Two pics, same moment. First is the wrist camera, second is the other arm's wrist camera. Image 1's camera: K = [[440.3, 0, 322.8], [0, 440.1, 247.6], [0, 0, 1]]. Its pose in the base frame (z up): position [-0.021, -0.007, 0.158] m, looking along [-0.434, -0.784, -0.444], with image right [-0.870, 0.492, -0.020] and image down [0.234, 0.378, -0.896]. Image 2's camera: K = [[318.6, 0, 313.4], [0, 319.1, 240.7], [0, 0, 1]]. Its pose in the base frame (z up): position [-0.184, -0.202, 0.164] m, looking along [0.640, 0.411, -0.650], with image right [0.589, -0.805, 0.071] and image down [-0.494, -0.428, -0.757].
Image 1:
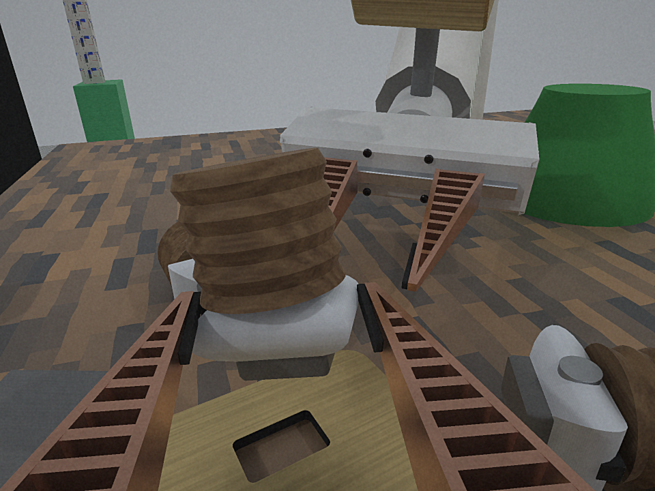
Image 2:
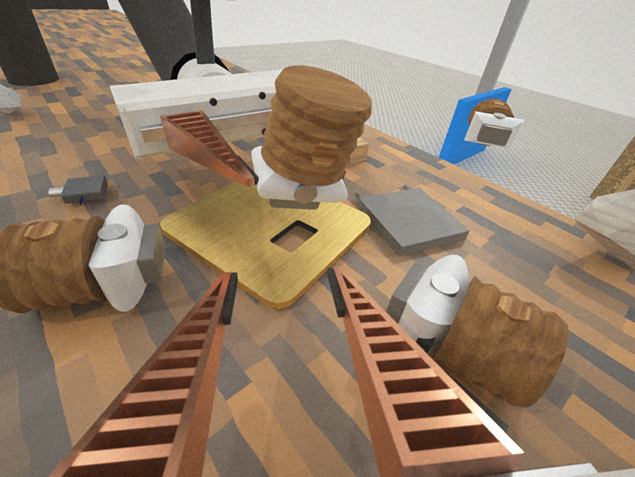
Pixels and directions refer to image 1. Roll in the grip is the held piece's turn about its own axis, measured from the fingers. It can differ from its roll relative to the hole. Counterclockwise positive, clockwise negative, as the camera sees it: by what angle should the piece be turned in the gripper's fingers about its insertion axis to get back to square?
17°

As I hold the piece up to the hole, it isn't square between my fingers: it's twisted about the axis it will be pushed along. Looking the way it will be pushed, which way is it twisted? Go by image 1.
Clockwise

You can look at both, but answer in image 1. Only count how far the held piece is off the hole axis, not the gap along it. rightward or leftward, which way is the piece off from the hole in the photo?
rightward

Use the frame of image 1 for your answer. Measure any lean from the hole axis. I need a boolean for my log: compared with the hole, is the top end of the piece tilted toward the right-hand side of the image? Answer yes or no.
no

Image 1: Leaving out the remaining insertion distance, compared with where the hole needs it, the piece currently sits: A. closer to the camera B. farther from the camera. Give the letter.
B

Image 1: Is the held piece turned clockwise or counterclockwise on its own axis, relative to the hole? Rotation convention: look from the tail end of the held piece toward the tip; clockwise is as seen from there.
Clockwise

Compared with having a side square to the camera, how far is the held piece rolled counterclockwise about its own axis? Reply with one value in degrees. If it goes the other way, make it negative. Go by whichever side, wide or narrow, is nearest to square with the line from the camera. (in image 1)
-21

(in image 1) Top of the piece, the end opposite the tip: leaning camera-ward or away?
Away
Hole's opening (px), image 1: (281, 443)
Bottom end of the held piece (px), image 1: (290, 364)
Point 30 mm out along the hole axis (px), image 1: (275, 375)
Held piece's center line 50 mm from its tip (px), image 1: (256, 209)
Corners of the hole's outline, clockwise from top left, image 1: (230, 442), (307, 408), (332, 444), (249, 485)
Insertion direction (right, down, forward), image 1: [0.02, 0.90, 0.44]
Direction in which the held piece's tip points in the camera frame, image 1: [0.17, 0.95, 0.25]
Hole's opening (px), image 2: (294, 235)
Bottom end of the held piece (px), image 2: (291, 198)
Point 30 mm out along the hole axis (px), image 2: (296, 195)
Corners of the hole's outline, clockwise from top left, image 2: (268, 240), (297, 219), (319, 230), (291, 253)
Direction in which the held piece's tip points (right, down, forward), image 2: [-0.29, 0.64, 0.71]
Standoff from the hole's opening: 31.2 mm
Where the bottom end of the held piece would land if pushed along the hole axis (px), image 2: (290, 240)
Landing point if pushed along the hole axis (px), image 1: (295, 434)
